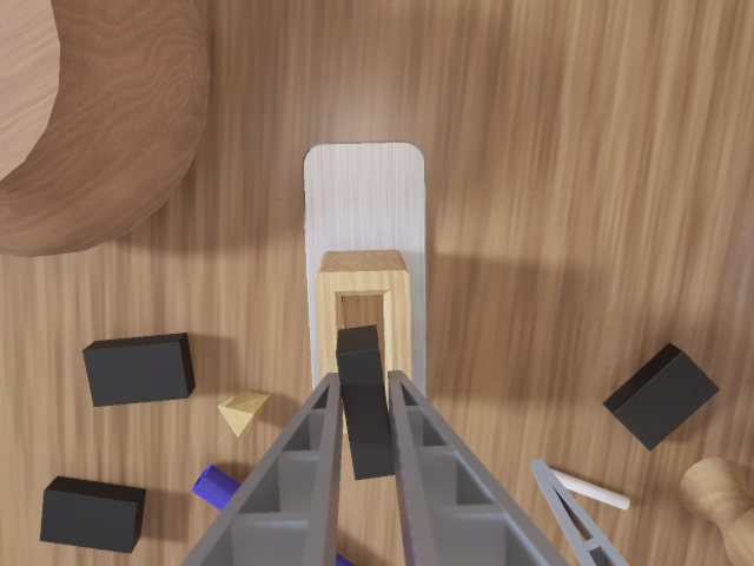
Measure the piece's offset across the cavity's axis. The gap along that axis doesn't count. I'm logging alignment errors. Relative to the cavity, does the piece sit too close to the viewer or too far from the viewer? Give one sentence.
It sits too far from the viewer.
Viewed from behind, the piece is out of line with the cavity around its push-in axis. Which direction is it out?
Counterclockwise
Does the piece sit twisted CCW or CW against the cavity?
It sits twisted 6° CCW.
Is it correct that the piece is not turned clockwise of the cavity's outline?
Yes
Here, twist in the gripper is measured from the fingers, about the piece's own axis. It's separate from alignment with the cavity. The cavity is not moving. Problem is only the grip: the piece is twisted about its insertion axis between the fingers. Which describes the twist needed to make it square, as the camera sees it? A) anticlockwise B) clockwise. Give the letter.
B
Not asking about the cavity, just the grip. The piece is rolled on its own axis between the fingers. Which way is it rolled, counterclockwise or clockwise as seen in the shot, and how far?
Counterclockwise, 6°
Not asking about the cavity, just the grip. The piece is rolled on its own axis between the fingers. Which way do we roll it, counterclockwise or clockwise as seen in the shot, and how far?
Clockwise, 6°
